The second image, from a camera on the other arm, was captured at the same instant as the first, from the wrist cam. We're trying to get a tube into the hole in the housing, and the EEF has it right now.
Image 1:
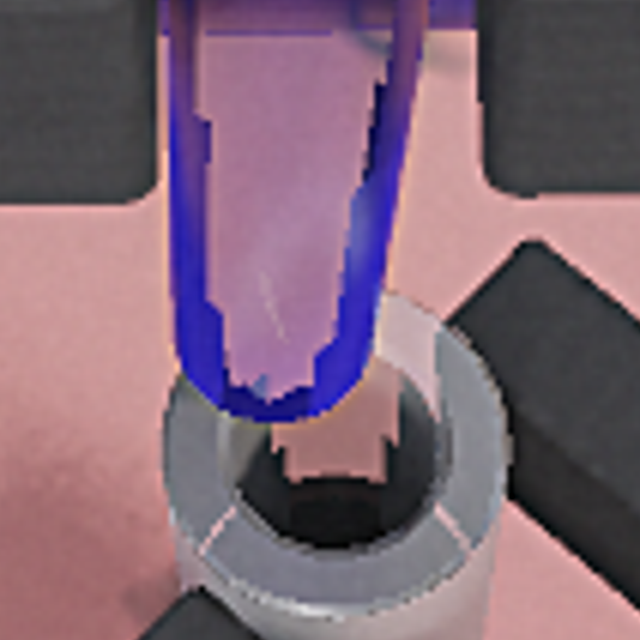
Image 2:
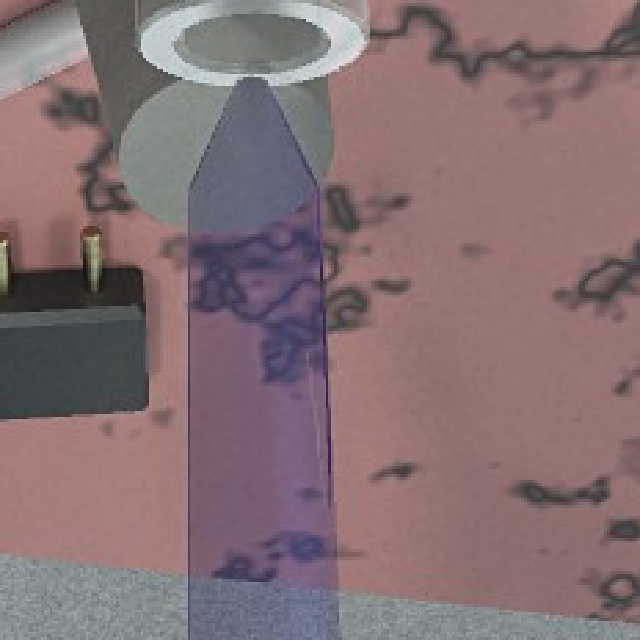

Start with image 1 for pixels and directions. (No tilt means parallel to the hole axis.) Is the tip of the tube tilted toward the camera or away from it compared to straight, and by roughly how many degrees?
Away from the camera, 2°
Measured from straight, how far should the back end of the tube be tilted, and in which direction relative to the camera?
2°, away from the camera
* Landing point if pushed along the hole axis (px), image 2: (251, 67)
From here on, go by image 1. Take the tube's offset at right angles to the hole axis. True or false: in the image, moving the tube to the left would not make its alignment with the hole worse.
False
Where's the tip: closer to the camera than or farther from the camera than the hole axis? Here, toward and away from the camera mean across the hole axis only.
Farther
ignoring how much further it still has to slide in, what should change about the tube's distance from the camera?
make it closer
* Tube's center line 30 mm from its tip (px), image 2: (260, 488)
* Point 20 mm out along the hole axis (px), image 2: (259, 311)
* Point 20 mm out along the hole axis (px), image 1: (332, 311)
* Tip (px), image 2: (251, 83)
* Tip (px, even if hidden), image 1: (269, 376)
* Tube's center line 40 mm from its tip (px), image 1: (290, 91)
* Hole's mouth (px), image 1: (334, 443)
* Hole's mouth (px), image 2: (251, 45)
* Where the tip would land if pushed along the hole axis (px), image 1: (270, 384)
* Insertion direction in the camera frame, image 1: [0.06, 0.42, 0.90]
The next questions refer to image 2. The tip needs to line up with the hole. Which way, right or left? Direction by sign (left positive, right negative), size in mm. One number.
0
